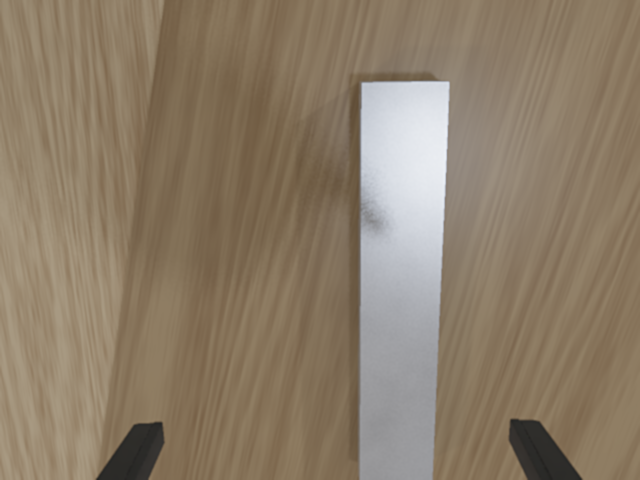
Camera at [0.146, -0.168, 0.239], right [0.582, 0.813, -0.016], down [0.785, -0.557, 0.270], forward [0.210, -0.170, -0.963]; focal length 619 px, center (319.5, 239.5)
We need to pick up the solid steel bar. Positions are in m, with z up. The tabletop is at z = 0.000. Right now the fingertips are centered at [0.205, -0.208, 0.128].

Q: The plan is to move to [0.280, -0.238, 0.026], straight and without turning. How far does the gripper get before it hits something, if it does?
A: All the way

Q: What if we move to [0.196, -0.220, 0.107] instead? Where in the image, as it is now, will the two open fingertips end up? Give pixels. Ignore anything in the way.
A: [125, 380] and [421, 377]

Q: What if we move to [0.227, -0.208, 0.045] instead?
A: [267, 340] and [474, 337]
